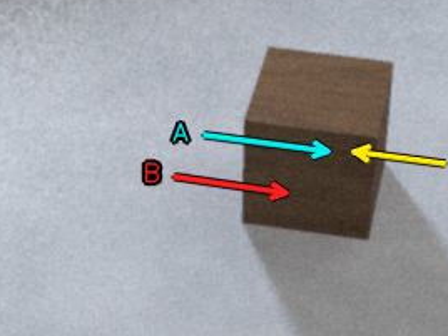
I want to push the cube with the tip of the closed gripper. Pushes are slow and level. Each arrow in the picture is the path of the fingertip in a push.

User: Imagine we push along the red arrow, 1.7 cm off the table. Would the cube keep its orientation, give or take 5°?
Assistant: No.
